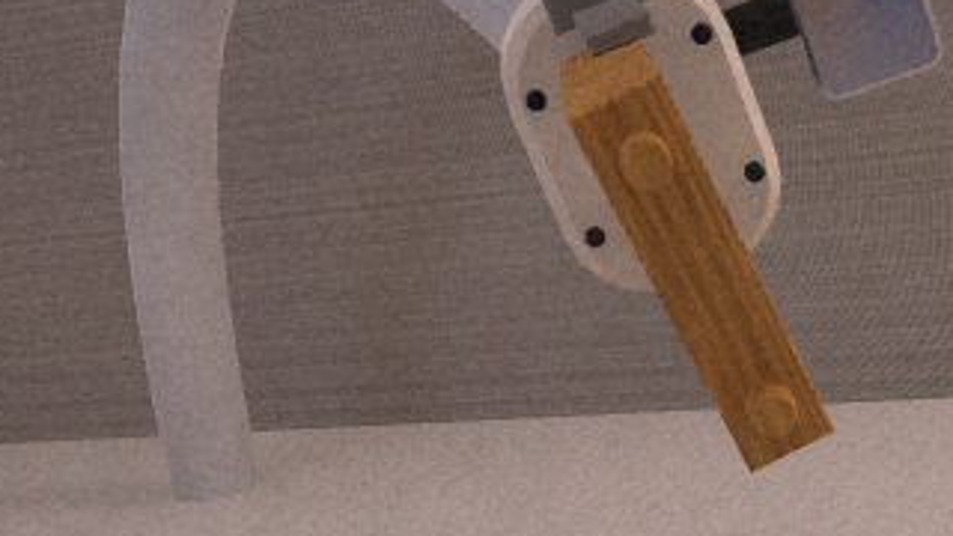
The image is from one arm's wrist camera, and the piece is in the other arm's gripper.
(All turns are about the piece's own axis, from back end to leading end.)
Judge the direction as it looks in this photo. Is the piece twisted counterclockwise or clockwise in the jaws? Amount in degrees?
5 degrees counterclockwise

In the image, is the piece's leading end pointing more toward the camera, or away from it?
Toward

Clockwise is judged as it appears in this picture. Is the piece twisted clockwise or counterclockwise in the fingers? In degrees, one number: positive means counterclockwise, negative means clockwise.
+5

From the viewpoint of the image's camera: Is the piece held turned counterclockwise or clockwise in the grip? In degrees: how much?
5 degrees counterclockwise

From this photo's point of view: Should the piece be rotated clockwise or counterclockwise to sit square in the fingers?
Clockwise
